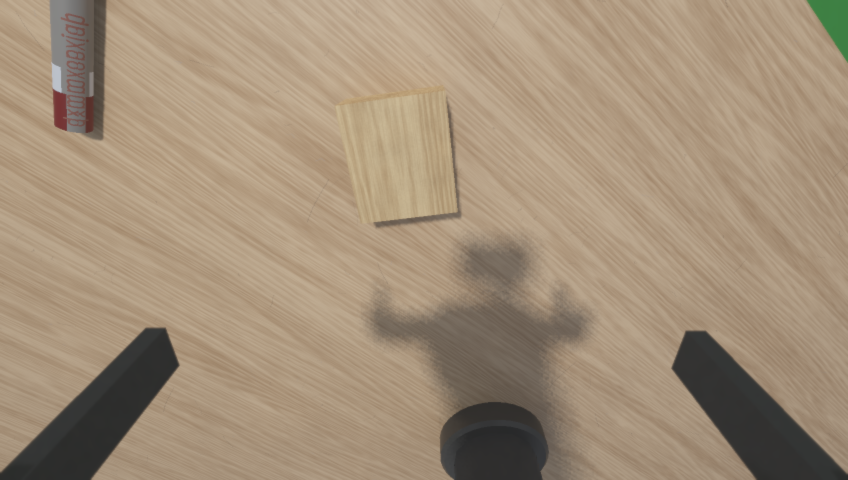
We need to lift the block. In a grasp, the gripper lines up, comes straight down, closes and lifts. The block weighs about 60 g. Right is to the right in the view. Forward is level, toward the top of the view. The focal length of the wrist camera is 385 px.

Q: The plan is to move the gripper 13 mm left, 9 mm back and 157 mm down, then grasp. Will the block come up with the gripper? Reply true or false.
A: true
